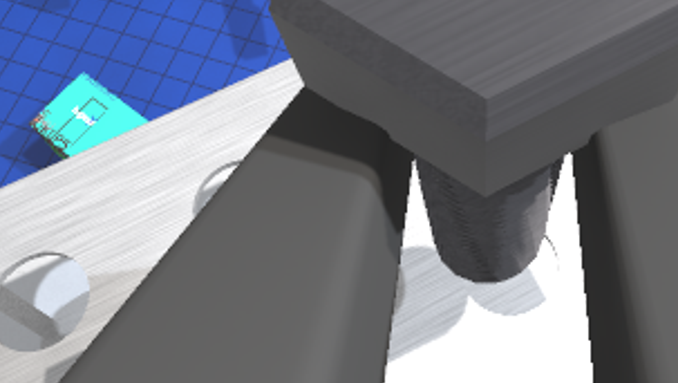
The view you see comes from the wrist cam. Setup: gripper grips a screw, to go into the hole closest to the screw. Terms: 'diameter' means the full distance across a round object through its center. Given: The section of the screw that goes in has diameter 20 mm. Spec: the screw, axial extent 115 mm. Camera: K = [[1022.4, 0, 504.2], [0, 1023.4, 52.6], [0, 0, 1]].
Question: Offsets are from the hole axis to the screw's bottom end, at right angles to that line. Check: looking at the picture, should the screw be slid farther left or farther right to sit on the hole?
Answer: Farther right

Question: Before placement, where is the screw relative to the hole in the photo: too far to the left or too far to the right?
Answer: It's too far to the left.

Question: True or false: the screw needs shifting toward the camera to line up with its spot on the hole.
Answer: False

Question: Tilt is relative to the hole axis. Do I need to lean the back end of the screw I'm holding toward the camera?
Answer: No.
